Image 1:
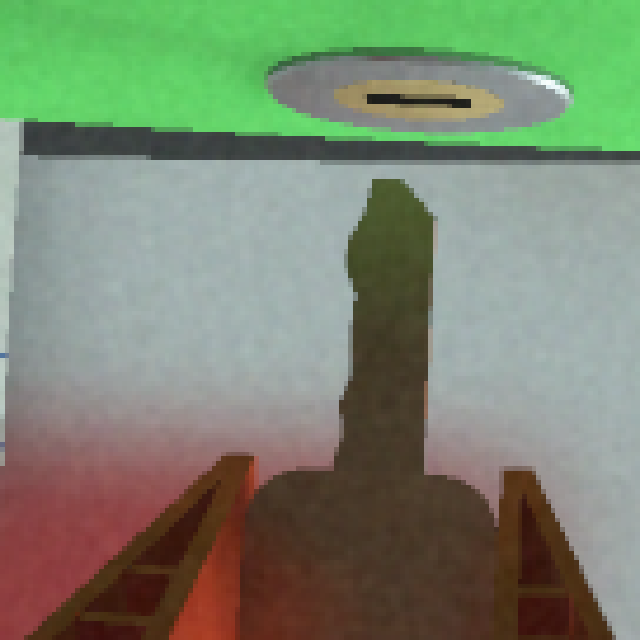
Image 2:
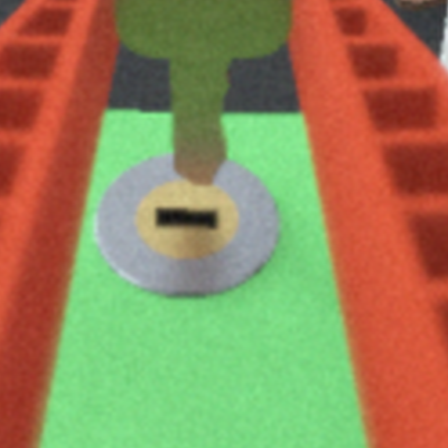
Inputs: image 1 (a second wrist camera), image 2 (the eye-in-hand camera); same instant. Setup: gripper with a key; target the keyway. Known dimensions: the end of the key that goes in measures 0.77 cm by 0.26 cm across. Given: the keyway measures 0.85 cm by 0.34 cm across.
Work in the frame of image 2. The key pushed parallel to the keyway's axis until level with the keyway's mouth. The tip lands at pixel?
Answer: (203, 208)
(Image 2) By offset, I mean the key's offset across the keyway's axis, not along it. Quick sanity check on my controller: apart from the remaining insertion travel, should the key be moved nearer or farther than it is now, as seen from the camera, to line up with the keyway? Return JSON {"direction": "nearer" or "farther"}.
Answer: {"direction": "nearer"}
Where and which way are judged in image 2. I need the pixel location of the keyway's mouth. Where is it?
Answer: (187, 218)
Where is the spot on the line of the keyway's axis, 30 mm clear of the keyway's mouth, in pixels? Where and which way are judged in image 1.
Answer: (401, 472)
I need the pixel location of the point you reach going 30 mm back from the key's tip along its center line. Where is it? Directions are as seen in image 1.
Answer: (371, 553)
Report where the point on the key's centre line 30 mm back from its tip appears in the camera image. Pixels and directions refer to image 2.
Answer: (203, 5)
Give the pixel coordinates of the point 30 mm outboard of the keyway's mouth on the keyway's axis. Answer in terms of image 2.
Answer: (184, 58)
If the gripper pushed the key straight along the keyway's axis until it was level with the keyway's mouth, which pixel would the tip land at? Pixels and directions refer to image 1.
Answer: (392, 104)
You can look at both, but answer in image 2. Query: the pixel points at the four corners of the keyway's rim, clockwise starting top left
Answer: (155, 207), (219, 209), (218, 228), (154, 227)
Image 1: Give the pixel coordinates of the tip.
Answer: (388, 181)
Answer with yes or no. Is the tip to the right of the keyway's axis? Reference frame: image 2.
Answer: yes
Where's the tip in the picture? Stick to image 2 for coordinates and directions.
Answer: (203, 178)
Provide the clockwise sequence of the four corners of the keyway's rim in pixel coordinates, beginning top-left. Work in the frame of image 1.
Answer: (365, 92), (471, 97), (471, 107), (367, 102)
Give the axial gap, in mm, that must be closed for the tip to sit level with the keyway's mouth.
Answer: 6.4 mm
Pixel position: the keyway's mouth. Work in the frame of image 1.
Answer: (418, 100)
